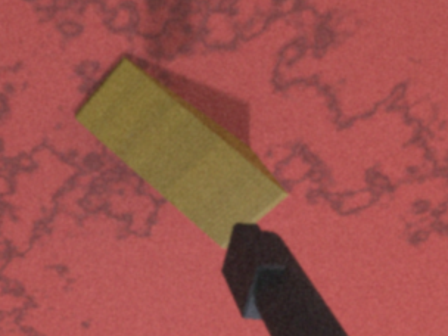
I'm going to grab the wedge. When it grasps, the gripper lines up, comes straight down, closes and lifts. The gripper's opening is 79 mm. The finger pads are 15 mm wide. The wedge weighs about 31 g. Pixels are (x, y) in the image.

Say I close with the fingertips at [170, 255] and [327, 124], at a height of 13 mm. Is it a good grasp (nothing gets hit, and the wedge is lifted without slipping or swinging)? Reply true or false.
true
